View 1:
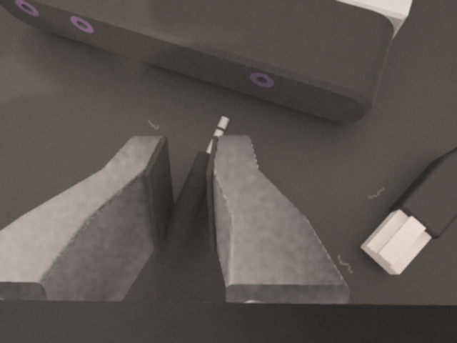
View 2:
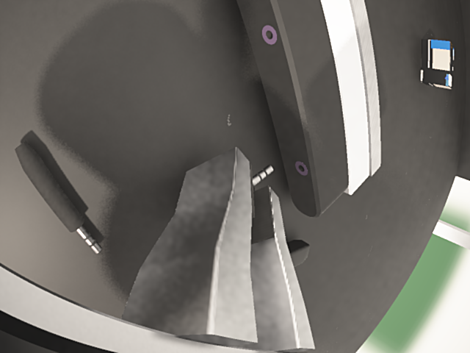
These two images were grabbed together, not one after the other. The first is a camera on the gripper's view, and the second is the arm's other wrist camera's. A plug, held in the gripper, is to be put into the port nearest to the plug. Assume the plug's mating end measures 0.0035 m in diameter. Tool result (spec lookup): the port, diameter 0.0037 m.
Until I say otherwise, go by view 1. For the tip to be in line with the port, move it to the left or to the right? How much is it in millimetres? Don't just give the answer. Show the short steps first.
Tip at x=225, y=118, port at x=261, y=80
Gap along the axis ≈ 13.6 mm
Pushed straight in, it lands at x=240, y=80
Its miss has a component of 19.9 px to the left
Scale that way ≈ 3.18 px/mm
Offset = 19.9 / 3.18 = 6.3 mm
Answer: Right, 6.3 mm
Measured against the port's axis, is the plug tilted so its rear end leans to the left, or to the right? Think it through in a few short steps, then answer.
Tip at x=225, y=118
30 mm back along its center line: x=188, y=205
If it were straight, that would be at x=191, y=207
The difference has a component of 3.2 px to the left
At about 3.41 px/mm, that's 3.2 / 3.41 = 0.9 mm
Its rear end leans asin(0.9 / 30) = 2° that way, so its tip points to the right
Answer: Left
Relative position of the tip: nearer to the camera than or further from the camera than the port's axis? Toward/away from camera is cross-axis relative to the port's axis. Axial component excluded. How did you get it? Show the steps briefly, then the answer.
View 1: tip at x=225, y=118, port at x=261, y=80
View 2: tip at x=270, y=167, port at x=301, y=168
Let g be the gap along the axis, d the offset away from view 1's camera, and s the offset to the right in view 1
s ≈ -6.3 mm
In view 1 it looks 14.7 mm out along the axis: 0.89 g + 0.46 d + 0.01 s = 14.7
In view 2 it looks -8.6 mm across the axis (down is positive): -0.78 d + 0.63 s = -8.6
Solving: g = 13.5 mm, d = 5.9 mm
Answer: Further
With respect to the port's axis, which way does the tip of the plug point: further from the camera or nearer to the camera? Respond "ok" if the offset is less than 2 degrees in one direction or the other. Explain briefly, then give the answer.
If it were straight, the plug would be seen about 70° from end-on
It's seen about 66° from end-on
Its rear end leans 70 - 66 = 4° nearer to the camera, so its tip points further from the camera
Answer: Further
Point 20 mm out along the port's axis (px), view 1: x=240, y=138
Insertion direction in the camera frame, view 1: [0.34, -0.91, 0.23]
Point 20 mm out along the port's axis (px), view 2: x=271, y=191
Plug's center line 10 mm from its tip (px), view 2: x=255, y=179
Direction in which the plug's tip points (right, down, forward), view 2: [0.73, -0.53, 0.43]
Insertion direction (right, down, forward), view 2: [0.77, -0.52, 0.37]
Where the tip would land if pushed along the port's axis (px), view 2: x=291, y=153
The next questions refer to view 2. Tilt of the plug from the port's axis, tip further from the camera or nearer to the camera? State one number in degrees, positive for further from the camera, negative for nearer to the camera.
4
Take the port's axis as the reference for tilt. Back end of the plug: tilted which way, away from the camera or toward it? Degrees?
Toward the camera, 4°
